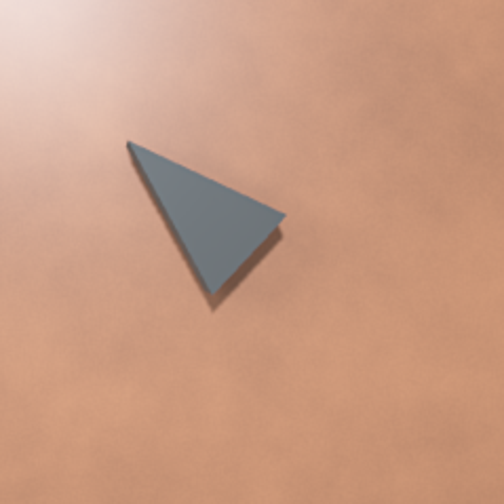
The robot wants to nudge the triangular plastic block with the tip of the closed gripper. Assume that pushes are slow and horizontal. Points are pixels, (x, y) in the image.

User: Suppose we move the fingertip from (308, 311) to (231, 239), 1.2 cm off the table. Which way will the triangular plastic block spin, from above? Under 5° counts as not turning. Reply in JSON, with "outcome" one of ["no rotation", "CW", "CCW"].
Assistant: {"outcome": "no rotation"}
